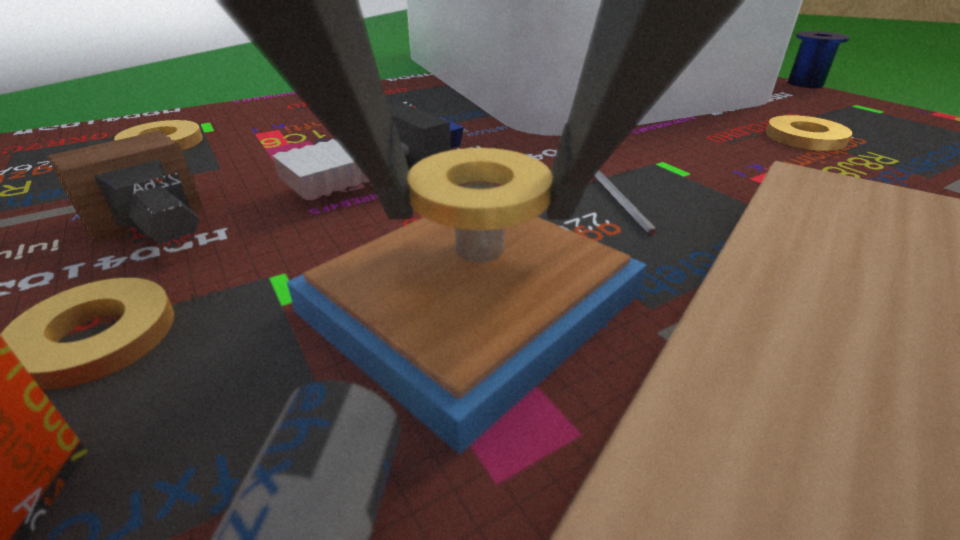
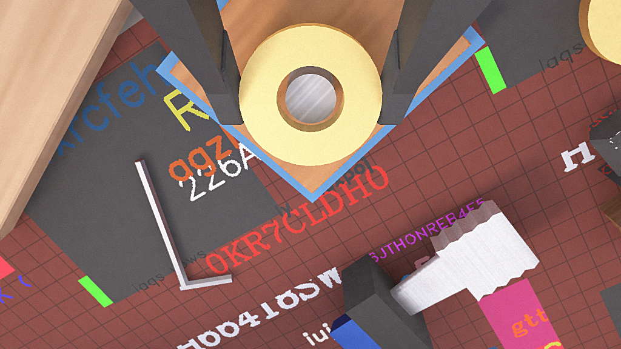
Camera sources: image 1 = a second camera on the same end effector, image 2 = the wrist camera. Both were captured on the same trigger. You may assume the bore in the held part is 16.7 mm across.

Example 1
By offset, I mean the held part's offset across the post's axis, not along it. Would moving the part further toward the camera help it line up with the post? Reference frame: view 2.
No
